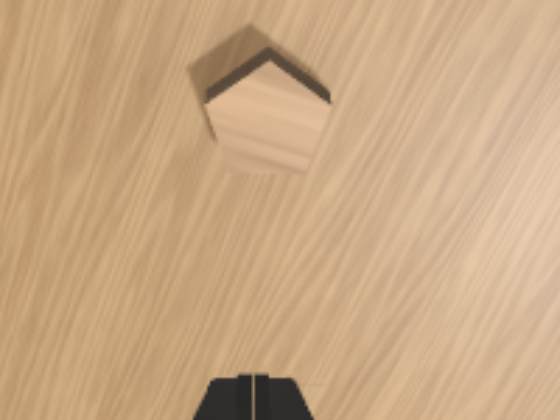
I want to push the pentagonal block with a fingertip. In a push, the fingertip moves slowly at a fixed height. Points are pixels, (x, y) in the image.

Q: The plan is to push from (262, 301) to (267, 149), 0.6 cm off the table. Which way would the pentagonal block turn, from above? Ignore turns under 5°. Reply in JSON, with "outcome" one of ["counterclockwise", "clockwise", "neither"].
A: {"outcome": "neither"}
